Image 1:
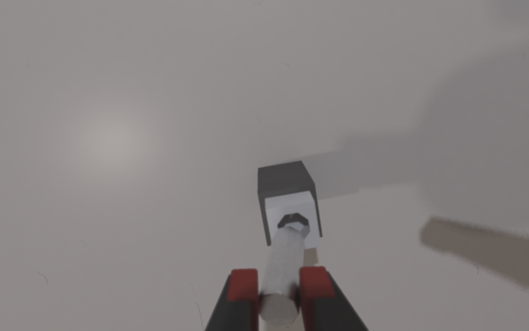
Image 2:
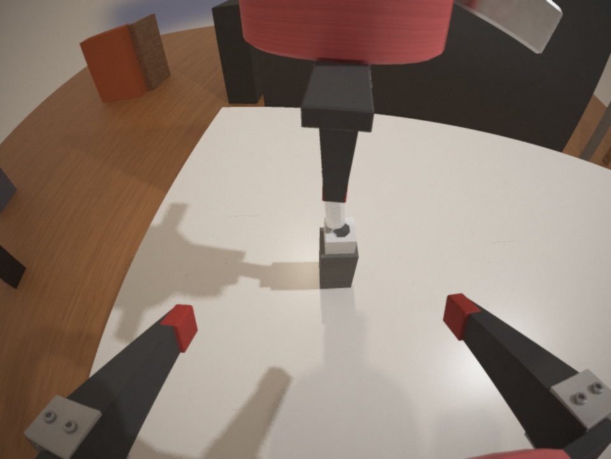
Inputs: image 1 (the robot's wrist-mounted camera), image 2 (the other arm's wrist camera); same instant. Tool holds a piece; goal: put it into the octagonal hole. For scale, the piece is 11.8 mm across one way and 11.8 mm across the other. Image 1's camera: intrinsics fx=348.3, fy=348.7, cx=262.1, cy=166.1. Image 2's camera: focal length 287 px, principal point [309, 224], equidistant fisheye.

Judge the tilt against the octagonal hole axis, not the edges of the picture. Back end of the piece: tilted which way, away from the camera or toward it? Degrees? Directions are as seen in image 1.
Away from the camera, 5°
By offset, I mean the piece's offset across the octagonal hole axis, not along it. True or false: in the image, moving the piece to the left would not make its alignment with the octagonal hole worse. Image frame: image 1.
False
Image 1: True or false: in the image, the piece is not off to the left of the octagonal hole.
False
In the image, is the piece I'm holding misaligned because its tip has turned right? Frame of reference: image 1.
Yes
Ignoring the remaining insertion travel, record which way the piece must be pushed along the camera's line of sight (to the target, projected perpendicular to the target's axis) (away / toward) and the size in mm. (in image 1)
Toward, 3 mm
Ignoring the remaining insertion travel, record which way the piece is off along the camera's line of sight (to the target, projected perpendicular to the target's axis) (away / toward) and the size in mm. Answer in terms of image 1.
Away, 3 mm
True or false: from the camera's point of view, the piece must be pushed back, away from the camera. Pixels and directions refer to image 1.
False
